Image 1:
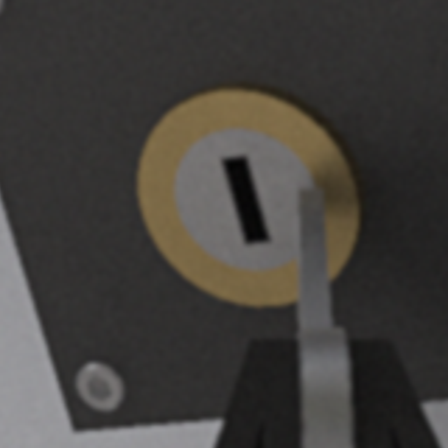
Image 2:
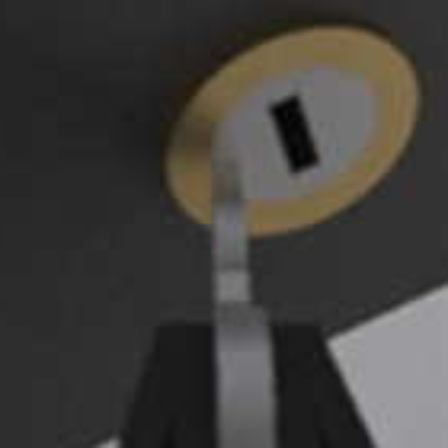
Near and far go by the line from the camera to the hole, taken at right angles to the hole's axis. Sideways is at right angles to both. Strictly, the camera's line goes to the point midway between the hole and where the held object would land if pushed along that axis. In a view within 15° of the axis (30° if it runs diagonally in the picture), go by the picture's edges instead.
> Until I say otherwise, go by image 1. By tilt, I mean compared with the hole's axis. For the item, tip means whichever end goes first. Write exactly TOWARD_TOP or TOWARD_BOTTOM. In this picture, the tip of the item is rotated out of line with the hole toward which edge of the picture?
TOWARD_TOP

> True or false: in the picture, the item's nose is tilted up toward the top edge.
True

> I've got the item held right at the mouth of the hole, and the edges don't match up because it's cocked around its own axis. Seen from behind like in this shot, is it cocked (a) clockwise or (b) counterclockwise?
a

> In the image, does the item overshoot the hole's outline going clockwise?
Yes.

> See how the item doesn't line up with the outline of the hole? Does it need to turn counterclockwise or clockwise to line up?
counterclockwise

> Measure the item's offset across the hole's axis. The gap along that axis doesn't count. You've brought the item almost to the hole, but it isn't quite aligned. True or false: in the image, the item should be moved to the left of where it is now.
True

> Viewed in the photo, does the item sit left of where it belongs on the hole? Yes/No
No

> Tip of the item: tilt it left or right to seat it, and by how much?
Right by 18.4°

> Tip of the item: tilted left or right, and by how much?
Left by 18.4°
